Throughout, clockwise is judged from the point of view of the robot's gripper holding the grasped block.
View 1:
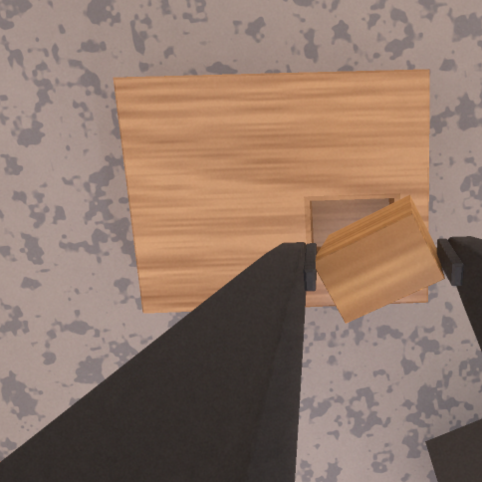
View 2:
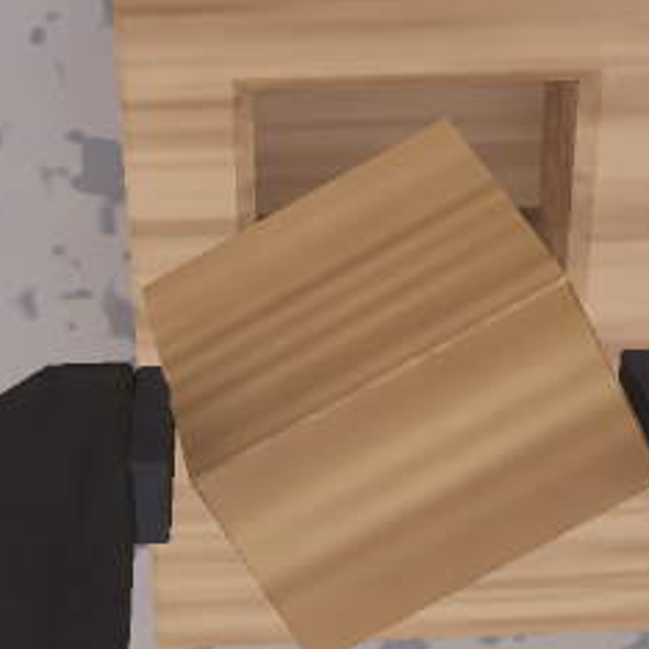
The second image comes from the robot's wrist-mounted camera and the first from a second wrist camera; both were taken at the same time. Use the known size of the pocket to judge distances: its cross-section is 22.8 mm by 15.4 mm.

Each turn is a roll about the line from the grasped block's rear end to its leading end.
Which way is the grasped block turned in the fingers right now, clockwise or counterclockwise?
counterclockwise
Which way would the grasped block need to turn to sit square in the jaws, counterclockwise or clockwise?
clockwise
